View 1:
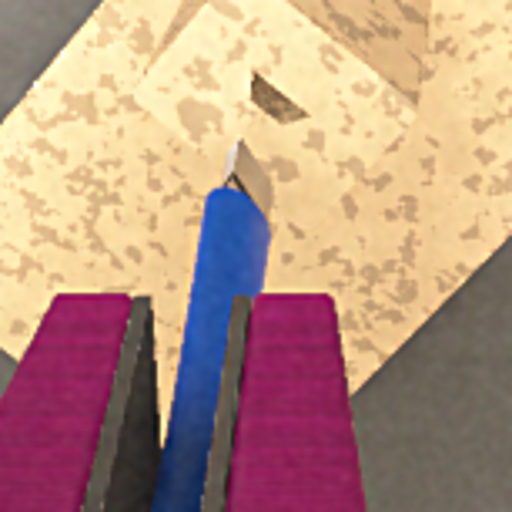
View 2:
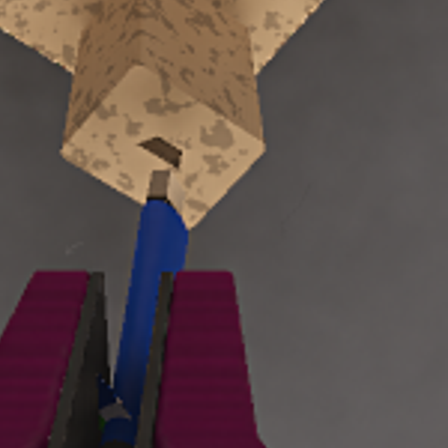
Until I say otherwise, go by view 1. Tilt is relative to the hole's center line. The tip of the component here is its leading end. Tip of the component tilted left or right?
Left
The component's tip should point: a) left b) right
b
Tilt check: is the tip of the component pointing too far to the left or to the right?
left
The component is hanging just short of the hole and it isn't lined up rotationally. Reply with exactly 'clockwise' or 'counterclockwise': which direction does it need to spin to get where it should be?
counterclockwise
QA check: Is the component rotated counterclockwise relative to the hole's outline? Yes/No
No
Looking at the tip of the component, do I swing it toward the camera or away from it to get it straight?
Away
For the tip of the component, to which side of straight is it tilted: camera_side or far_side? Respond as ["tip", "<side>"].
["tip", "camera_side"]
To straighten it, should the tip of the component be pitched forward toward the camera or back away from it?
The tip should be pitched back away from the camera.
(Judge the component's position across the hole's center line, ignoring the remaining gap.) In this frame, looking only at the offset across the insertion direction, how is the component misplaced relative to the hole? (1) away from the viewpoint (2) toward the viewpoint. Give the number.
1
